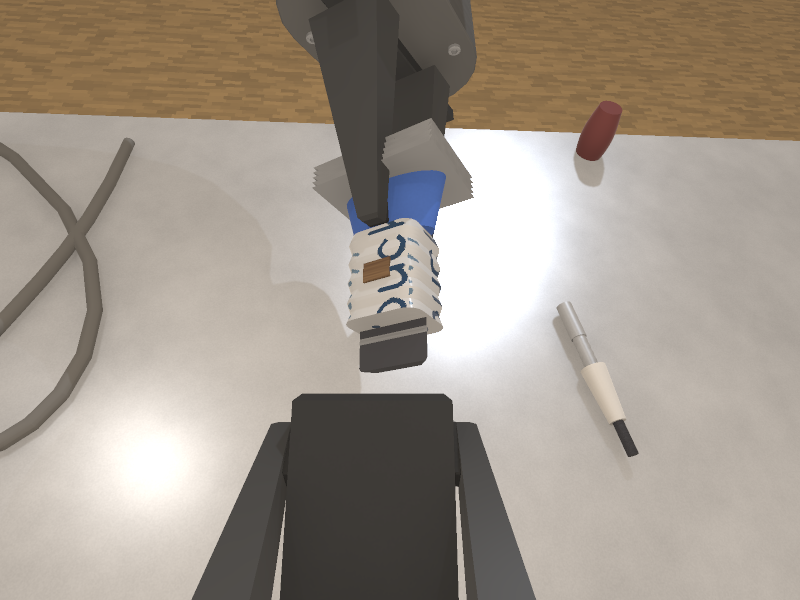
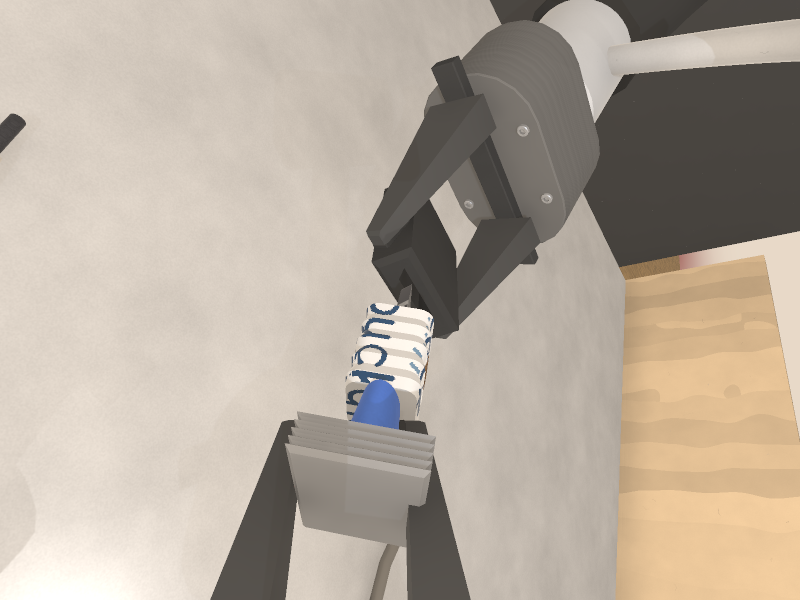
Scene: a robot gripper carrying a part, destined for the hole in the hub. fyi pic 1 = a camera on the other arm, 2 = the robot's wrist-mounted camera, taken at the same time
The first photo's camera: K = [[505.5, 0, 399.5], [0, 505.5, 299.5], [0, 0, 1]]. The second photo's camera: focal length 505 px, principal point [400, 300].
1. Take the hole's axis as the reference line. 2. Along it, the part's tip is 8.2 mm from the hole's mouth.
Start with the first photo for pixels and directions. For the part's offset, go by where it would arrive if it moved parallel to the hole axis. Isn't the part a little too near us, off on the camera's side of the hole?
No
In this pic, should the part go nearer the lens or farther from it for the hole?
Nearer
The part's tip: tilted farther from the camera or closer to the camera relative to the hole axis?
closer
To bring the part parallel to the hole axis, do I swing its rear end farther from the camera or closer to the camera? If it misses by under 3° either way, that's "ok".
closer
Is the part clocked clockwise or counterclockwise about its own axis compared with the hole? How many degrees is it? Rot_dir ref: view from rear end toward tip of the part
clockwise, 30°
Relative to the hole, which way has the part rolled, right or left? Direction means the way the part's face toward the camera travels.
left
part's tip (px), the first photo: [395, 367]
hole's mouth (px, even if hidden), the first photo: [387, 395]
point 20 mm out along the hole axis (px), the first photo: [388, 326]
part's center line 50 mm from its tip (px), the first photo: [394, 221]
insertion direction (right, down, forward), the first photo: [0.00, 0.95, -0.30]
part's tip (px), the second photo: [405, 306]
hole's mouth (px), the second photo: [413, 293]
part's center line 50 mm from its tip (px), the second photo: [375, 431]
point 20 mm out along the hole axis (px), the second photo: [411, 332]
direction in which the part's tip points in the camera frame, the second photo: [0.17, -0.68, 0.71]
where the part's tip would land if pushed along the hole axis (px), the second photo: [406, 291]
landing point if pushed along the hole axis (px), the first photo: [395, 396]
